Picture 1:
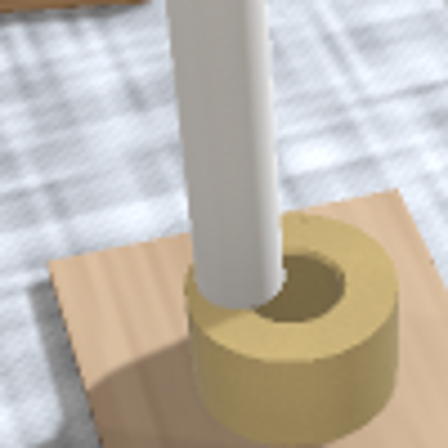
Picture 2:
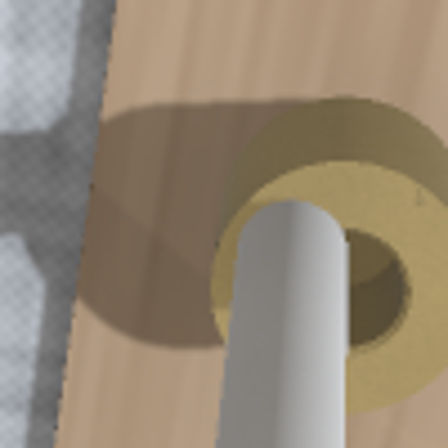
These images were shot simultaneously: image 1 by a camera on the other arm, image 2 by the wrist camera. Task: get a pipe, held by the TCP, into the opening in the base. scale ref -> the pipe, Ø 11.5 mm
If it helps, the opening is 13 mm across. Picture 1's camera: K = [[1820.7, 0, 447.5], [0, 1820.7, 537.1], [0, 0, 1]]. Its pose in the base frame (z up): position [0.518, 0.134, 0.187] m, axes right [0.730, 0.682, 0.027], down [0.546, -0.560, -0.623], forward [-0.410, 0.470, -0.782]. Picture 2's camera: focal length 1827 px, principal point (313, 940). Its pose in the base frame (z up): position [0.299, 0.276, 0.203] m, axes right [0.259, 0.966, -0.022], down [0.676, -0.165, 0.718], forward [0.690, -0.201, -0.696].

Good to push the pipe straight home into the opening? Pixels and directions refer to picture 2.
No. Move the pipe 5.5 mm right and 4.1 mm away from the camera. Then slide it straight in.
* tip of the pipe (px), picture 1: (240, 278)
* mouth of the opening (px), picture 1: (291, 284)
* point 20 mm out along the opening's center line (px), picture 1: (285, 165)
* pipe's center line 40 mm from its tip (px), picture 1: (218, 21)
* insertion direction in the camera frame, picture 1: [-0.03, 0.62, 0.78]
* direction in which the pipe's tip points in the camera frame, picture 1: [-0.03, 0.62, 0.78]
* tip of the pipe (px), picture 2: (292, 254)
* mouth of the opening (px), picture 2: (343, 294)
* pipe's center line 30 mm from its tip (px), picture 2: (282, 403)
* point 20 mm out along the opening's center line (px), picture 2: (341, 390)
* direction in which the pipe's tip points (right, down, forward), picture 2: [0.02, -0.72, 0.70]
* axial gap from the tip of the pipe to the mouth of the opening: 0.1 mm
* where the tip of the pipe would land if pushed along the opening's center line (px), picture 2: (292, 254)
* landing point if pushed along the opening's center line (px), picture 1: (240, 279)

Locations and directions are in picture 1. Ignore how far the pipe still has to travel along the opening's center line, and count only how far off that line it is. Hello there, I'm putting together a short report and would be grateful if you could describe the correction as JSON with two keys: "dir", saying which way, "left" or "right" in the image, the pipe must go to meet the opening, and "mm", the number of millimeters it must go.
{"dir": "right", "mm": 6.7}

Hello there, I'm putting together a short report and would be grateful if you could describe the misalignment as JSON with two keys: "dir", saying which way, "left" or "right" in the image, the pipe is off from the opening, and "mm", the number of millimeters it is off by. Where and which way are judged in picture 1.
{"dir": "left", "mm": 6.7}

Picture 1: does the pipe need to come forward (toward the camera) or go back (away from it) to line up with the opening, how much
forward, 1.6 mm
